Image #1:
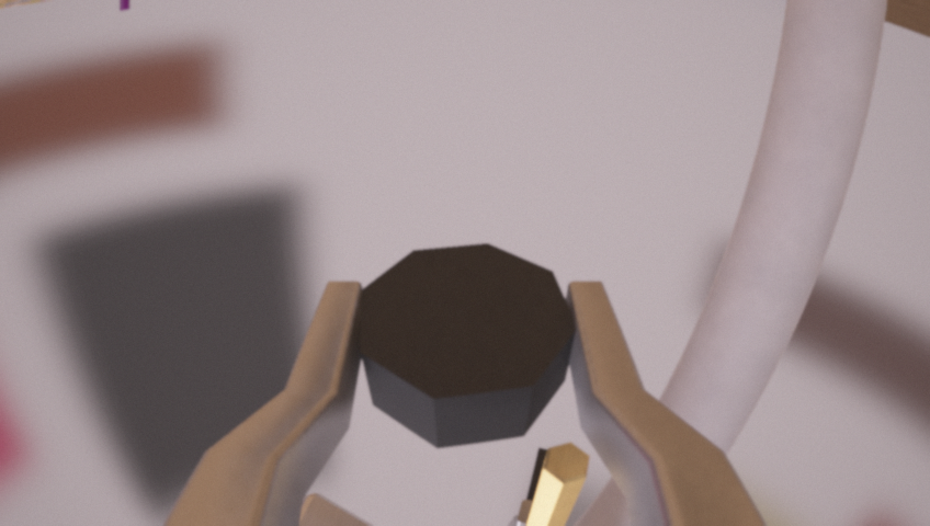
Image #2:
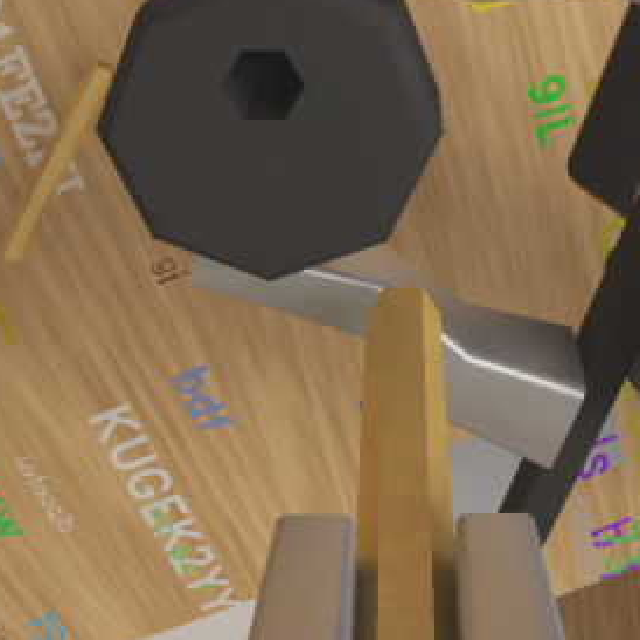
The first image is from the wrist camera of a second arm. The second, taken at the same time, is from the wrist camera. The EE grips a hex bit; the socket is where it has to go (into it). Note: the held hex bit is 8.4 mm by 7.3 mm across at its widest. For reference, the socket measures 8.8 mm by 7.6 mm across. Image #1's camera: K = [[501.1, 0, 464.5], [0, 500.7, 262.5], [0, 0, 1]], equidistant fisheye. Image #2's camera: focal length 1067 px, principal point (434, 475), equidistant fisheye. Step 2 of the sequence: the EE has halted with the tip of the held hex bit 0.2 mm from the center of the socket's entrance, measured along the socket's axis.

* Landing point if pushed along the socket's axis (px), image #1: (567, 460)
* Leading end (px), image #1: (567, 461)
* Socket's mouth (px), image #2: (263, 85)
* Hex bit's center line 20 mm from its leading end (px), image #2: (404, 416)
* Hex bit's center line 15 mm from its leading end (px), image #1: (554, 497)
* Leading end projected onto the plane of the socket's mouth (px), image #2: (403, 311)
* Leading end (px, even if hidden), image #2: (403, 312)
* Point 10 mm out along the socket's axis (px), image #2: (250, 119)

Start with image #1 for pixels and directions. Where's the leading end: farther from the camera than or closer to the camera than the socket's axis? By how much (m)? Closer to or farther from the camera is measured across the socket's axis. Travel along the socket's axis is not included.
0.0185 m closer

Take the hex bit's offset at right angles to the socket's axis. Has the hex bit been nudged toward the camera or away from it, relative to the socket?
Toward it
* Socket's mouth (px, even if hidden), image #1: (436, 364)
